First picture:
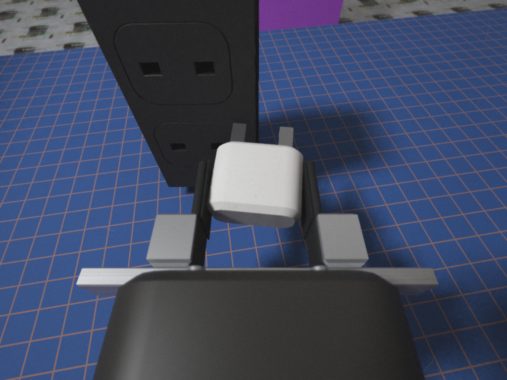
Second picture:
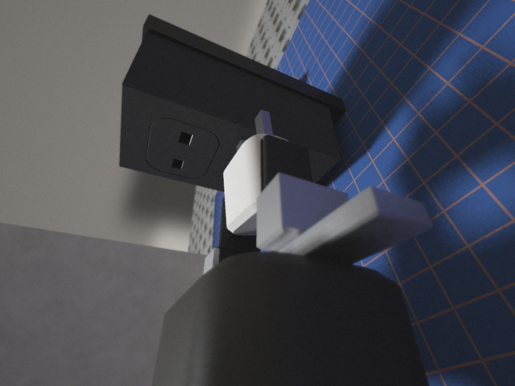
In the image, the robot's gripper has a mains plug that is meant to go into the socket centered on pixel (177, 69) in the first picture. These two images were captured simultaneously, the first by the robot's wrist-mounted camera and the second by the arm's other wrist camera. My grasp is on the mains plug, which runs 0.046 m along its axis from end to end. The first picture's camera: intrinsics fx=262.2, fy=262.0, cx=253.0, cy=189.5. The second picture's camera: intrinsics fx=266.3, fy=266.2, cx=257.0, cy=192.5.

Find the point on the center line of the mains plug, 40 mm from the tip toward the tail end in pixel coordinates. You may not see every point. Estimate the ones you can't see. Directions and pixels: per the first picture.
[254, 205]
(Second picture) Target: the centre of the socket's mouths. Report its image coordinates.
[181, 152]
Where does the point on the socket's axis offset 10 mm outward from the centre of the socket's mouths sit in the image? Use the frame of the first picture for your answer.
[173, 83]
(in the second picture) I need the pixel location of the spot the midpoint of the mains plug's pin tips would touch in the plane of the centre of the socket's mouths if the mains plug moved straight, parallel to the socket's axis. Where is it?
[251, 122]
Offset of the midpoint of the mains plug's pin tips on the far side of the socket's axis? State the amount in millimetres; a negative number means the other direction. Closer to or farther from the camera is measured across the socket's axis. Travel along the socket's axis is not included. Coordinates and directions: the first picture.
+19.5
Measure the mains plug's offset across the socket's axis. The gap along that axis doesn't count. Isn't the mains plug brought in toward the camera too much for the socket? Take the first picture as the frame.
No
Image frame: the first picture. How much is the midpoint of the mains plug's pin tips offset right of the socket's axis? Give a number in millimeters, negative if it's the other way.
+39.2
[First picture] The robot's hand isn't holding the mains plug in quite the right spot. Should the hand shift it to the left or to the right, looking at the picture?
It should shift it to the left.
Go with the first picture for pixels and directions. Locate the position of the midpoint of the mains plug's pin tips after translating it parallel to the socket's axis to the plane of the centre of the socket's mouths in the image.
[262, 119]
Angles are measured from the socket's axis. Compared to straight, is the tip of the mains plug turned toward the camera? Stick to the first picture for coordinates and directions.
Yes
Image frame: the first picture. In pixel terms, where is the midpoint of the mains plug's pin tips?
[263, 127]
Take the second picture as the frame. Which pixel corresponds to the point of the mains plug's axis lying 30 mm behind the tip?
[258, 187]
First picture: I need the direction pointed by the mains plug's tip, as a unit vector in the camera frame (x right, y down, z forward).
[0.10, -0.91, 0.41]
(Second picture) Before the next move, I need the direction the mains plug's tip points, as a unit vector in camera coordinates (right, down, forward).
[-0.11, -0.90, 0.41]
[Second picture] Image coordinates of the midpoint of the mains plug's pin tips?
[251, 130]
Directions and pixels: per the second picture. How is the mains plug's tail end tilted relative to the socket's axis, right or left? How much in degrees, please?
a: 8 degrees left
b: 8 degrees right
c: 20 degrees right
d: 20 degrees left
b
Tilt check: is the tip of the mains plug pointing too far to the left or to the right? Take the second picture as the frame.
left
